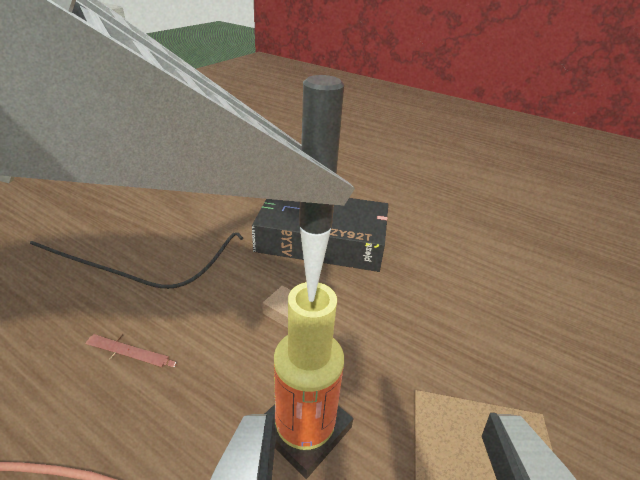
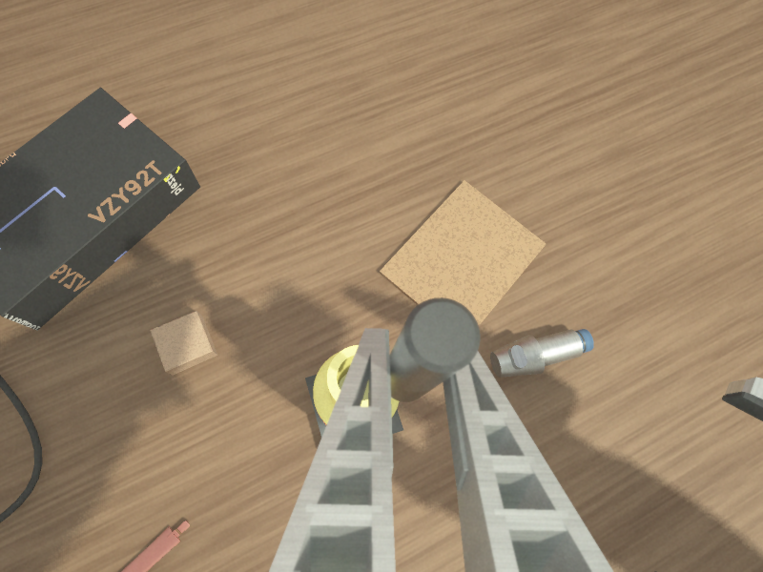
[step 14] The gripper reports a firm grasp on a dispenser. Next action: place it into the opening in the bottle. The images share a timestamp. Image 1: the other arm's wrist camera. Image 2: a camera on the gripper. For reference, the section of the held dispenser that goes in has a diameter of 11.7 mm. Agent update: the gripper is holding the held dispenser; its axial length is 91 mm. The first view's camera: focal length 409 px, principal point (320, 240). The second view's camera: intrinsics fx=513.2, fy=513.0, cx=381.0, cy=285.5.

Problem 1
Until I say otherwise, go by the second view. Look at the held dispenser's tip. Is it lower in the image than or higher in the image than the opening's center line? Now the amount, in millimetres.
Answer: lower, 6.9 mm
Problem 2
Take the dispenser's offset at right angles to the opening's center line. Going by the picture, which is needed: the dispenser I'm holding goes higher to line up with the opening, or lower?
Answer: higher
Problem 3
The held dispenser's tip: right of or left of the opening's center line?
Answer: right
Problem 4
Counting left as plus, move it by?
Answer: 10.0 mm
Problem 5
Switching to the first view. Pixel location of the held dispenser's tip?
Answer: (311, 299)
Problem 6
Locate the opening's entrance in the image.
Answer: (312, 298)
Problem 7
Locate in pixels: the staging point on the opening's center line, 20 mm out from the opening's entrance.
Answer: (314, 266)
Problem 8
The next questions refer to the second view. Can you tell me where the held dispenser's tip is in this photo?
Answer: (391, 394)
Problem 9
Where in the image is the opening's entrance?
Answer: (359, 377)
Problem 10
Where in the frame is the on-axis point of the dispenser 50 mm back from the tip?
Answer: (410, 371)
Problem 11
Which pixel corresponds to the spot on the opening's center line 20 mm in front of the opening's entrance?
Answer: (361, 368)
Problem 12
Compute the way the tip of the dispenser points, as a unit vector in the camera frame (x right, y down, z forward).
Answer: [-0.07, 0.30, 0.95]
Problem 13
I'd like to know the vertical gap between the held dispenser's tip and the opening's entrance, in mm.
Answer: 11.9 mm
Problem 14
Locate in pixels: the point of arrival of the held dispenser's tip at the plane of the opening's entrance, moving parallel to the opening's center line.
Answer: (388, 397)
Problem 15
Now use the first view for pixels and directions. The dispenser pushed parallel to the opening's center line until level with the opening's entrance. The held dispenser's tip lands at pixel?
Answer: (310, 318)
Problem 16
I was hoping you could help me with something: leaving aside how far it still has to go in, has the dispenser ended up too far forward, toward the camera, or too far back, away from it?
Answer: forward
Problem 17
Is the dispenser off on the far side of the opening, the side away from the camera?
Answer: No
